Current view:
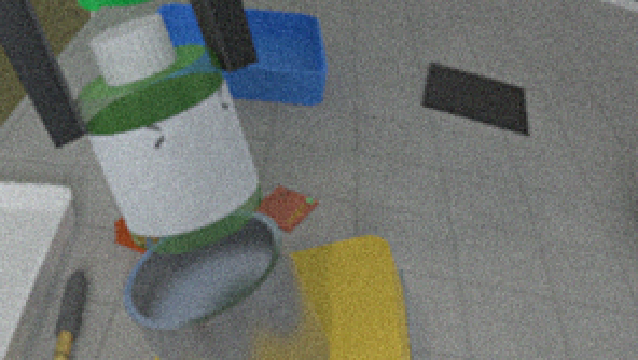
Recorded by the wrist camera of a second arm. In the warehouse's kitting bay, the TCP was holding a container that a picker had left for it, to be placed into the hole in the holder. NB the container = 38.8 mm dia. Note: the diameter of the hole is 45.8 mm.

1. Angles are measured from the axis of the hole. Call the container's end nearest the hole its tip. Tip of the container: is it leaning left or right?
Left.
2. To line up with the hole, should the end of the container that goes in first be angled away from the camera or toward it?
away
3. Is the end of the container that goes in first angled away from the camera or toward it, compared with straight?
toward
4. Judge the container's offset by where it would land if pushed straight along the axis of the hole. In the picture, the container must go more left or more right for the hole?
More left
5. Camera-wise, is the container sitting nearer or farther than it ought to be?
farther
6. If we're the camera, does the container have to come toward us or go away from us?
toward us
